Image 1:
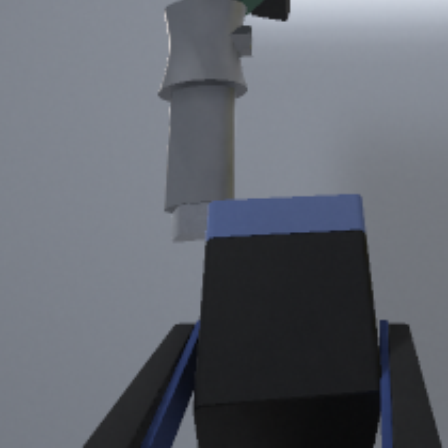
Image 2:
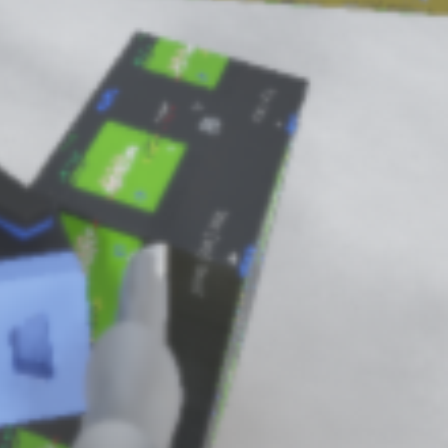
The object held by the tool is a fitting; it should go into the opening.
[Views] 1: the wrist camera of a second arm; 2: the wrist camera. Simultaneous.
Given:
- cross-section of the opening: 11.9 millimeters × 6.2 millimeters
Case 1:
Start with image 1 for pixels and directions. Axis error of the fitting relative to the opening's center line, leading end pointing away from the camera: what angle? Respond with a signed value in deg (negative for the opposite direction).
17
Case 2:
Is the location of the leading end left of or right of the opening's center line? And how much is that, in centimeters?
left, 1.52 cm
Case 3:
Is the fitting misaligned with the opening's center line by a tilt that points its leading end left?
no
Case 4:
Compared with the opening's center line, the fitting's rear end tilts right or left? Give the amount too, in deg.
left, 2°
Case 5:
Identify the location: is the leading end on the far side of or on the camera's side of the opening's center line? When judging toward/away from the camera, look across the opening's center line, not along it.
far side
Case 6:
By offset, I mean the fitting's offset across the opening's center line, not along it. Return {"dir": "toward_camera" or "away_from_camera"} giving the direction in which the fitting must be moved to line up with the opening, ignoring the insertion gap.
{"dir": "toward_camera"}
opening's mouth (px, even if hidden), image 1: [285, 231]
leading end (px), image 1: [199, 236]
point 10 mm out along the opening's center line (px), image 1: [284, 180]
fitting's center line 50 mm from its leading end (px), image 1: [205, 10]
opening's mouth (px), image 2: [31, 349]
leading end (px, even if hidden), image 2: [147, 275]
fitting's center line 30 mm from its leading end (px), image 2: [131, 392]
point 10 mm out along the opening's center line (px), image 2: [40, 386]
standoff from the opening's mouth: 1.10 cm
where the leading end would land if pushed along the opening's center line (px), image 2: [130, 241]
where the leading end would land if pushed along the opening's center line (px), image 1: [194, 292]
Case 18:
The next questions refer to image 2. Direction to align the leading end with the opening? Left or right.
left
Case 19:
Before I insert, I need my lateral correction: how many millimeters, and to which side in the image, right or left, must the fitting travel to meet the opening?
20.6 mm, left
